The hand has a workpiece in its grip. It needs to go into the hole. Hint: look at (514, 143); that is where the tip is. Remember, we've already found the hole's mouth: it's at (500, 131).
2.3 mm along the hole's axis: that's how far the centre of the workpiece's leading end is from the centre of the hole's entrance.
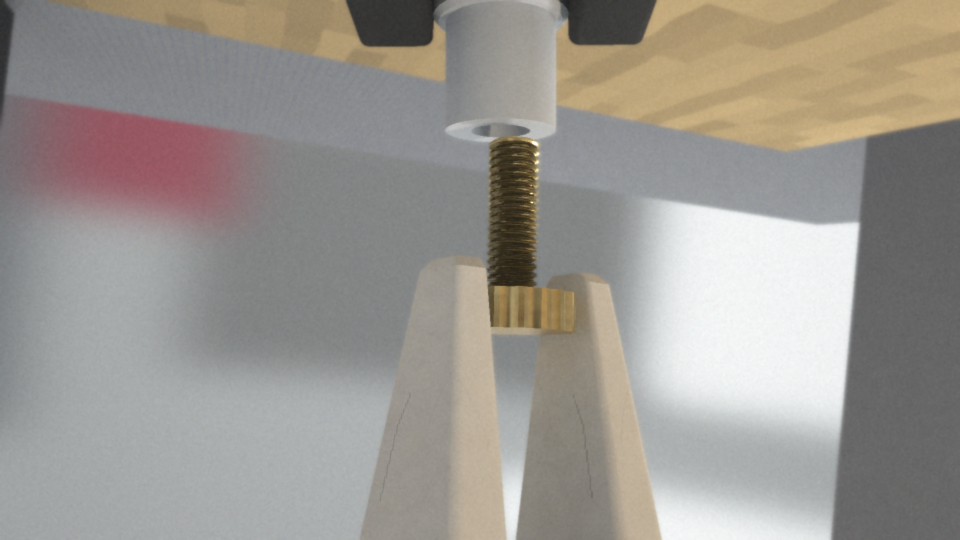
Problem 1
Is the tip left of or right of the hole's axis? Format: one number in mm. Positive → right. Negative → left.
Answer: 2
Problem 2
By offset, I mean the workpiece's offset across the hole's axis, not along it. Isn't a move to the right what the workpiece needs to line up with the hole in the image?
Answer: No
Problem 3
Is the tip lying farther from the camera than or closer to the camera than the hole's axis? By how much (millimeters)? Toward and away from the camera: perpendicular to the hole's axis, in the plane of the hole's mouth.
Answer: Closer, 4 mm
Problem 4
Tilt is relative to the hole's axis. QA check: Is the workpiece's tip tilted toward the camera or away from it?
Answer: The tip is tilted 7° away from the camera.
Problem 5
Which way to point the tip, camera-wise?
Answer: Toward the camera.
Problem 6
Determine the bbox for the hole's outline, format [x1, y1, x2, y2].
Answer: [470, 124, 530, 137]
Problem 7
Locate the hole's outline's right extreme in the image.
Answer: (530, 131)
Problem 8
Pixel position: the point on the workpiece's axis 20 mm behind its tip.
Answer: (511, 315)
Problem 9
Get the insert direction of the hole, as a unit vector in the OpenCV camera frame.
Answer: [0.00, -1.00, 0.03]
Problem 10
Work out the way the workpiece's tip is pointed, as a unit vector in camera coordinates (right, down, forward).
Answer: [0.02, -0.99, 0.14]
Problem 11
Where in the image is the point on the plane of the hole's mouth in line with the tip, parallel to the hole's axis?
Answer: (514, 124)
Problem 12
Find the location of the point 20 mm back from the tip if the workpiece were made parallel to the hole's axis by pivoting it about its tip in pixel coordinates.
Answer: (513, 316)
